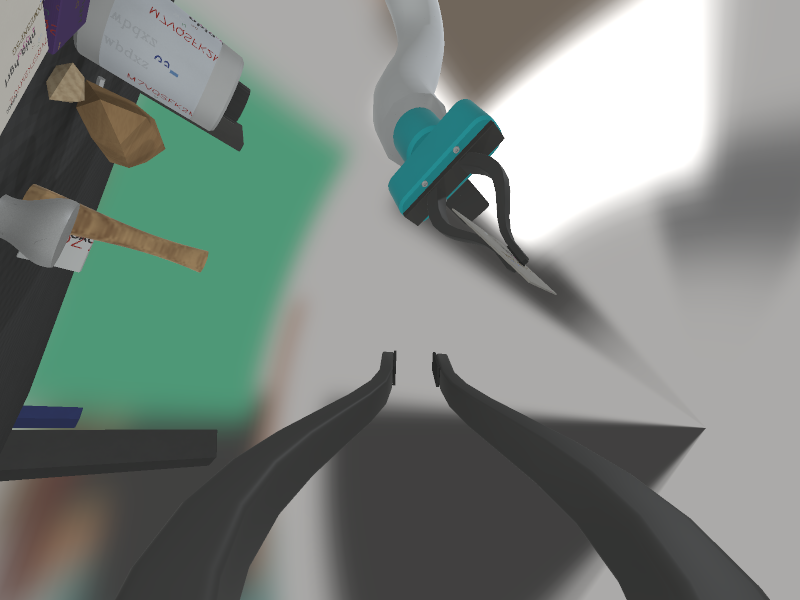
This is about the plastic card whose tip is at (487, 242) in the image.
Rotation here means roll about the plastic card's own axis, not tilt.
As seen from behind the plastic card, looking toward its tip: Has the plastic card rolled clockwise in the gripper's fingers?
Yes

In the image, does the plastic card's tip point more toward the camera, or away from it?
Toward

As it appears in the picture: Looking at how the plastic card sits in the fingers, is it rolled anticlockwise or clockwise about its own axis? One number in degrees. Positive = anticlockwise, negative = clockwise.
6.6

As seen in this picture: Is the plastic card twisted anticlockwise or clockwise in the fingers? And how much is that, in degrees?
Anticlockwise, 6.6°
